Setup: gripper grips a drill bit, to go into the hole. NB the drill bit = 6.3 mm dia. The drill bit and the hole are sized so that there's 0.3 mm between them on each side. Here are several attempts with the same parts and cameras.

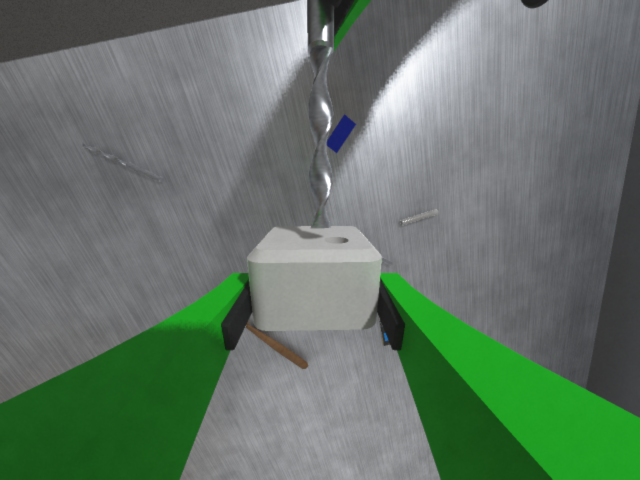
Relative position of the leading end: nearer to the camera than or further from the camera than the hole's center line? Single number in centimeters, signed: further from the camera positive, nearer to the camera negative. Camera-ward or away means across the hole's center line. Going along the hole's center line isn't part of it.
-0.02
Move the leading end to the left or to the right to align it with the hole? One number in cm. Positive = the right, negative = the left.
0.43
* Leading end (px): [320, 227]
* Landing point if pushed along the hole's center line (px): [320, 240]
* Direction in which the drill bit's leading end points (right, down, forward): [0.00, 0.98, 0.18]

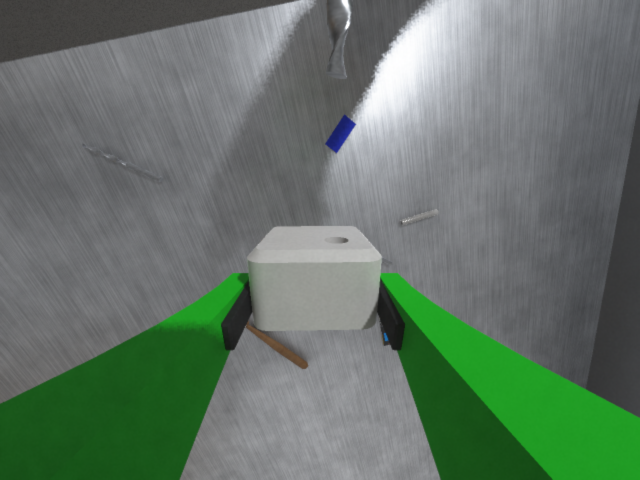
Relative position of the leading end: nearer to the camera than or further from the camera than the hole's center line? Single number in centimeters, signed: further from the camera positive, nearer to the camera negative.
0.58
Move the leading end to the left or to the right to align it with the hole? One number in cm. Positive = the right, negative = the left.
0.08
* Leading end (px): [336, 75]
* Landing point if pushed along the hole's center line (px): [333, 234]
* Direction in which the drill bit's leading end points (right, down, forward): [-0.04, 0.95, 0.31]

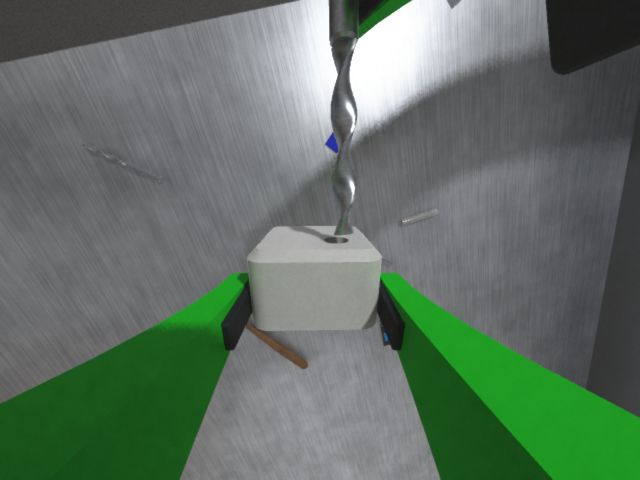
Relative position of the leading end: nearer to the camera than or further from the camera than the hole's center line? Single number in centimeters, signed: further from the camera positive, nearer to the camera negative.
-0.32
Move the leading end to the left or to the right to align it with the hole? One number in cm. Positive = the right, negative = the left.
-0.20
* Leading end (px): [344, 233]
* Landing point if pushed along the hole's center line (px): [343, 243]
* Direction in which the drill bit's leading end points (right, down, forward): [0.03, 0.98, 0.21]

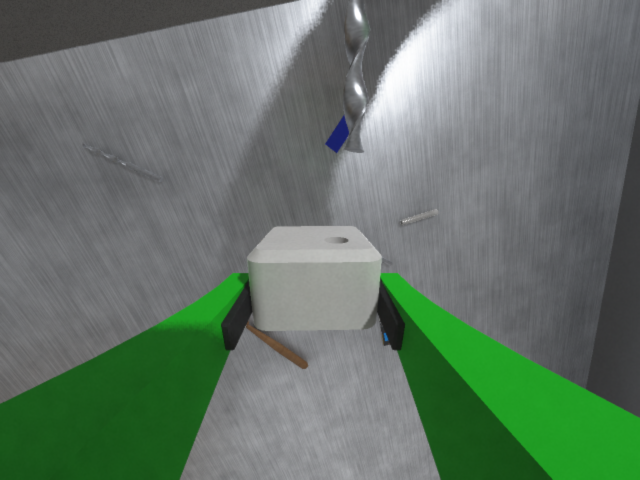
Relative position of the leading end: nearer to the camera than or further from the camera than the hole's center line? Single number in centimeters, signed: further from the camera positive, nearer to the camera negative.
0.15
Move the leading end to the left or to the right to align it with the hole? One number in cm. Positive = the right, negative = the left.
-0.40
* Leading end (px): [354, 150]
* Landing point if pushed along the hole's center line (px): [350, 239]
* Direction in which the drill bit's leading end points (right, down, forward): [-0.01, 1.00, 0.08]

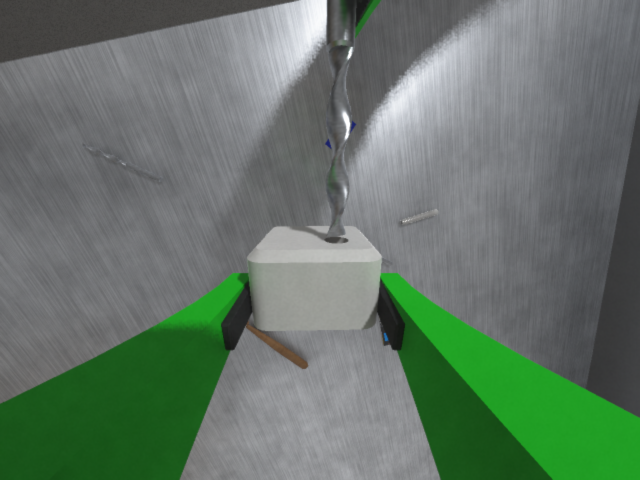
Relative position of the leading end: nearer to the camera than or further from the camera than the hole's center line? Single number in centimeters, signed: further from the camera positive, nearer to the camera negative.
0.00
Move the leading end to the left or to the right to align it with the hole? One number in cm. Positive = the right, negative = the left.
0.00
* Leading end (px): [336, 234]
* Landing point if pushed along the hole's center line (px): [336, 240]
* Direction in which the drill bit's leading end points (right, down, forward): [0.00, 0.96, 0.27]

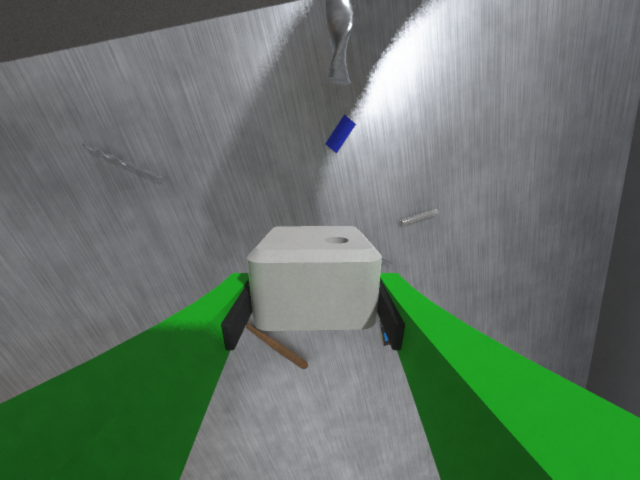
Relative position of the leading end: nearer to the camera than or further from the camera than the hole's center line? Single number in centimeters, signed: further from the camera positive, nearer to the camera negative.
0.00
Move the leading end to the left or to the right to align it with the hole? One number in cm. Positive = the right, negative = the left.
0.01
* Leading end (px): [339, 81]
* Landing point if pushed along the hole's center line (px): [335, 240]
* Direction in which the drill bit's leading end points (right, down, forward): [0.00, 0.96, 0.27]

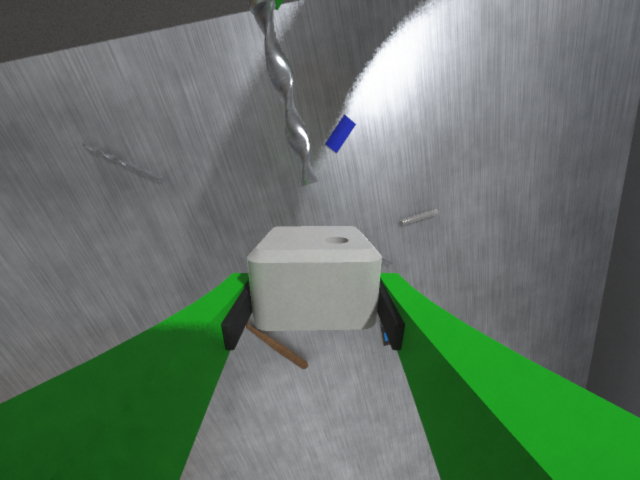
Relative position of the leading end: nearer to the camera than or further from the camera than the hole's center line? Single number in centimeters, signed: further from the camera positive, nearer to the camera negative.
0.85
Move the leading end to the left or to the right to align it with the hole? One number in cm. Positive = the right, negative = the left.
0.76
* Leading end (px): [310, 183]
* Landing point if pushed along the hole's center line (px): [311, 232]
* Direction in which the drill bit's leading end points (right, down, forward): [0.26, 0.92, 0.28]
